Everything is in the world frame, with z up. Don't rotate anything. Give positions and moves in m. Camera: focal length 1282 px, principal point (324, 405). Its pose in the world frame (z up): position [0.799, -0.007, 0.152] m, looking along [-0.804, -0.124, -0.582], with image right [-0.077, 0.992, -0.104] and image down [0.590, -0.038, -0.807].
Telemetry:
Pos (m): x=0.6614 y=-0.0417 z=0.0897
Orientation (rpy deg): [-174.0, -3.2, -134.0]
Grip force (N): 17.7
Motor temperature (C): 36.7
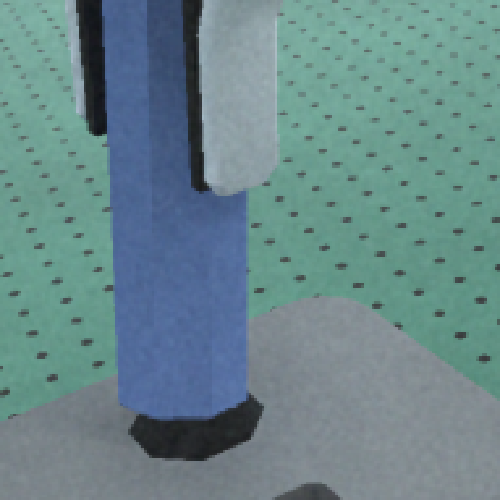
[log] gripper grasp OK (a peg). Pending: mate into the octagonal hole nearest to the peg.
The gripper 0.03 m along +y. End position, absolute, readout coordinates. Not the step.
x=0.6614 y=-0.0117 z=0.0897
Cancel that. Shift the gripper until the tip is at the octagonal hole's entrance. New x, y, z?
x=0.6635 y=-0.0398 z=0.0877
